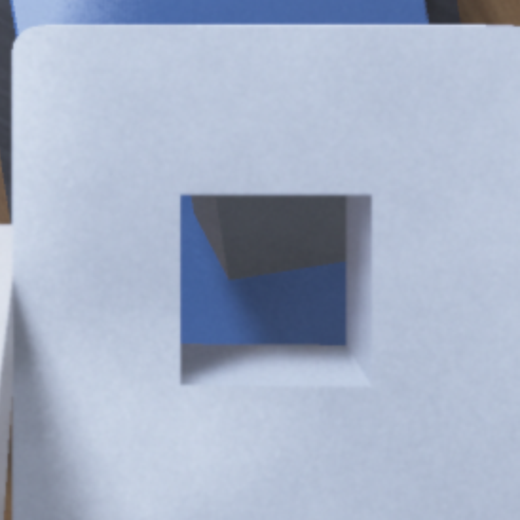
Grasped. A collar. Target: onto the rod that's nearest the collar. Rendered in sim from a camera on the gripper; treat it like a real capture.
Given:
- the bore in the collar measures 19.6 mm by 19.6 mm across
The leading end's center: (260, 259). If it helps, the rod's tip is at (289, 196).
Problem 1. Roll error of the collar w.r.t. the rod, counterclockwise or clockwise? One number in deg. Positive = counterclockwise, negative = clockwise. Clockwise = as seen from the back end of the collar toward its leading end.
-9

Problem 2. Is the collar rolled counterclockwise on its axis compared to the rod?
no

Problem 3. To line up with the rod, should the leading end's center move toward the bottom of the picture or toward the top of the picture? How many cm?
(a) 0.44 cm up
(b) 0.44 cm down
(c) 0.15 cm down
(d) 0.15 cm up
a

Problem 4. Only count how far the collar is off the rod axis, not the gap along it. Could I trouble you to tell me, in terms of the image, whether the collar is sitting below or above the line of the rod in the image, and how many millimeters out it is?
Below, 4.4 mm

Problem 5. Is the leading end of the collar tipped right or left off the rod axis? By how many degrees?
2 degrees right

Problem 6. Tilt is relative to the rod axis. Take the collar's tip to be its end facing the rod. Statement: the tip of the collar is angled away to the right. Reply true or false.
true

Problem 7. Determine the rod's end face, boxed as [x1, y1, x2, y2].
[205, 113, 372, 280]

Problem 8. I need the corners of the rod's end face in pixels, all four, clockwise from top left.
(205, 136), (349, 113), (372, 257), (229, 280)

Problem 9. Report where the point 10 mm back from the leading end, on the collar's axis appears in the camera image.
(268, 275)

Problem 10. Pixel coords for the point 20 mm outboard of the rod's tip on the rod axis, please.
(312, 218)

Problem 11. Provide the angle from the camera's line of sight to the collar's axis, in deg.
11

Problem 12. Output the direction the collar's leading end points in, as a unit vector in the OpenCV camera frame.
[0.04, 0.00, 1.00]

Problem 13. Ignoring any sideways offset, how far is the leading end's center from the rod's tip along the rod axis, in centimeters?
Can't tell exactly when looking along the axis: probably 0.60 to 2.60 cm. A look from the side would settle it.

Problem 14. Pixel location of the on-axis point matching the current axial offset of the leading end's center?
(315, 221)

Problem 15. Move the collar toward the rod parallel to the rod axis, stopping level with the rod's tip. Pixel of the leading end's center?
(240, 230)

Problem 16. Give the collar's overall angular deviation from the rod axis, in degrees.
2
